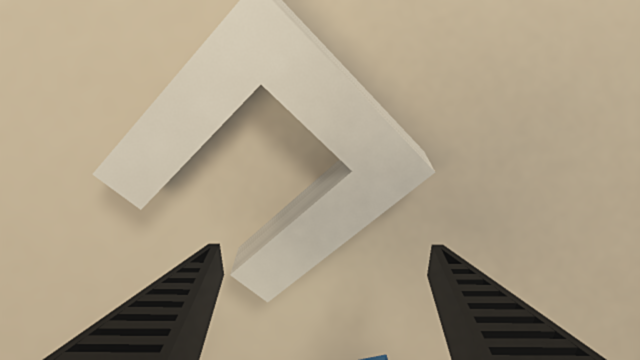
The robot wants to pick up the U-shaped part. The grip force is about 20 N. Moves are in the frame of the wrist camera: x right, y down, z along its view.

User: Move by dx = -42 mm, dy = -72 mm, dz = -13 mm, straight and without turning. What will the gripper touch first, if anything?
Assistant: Nothing

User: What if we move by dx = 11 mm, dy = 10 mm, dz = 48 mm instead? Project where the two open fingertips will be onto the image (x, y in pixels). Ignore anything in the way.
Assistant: (267, 260) and (426, 260)

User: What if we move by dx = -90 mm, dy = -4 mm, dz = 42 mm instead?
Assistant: (57, 234) and (220, 235)
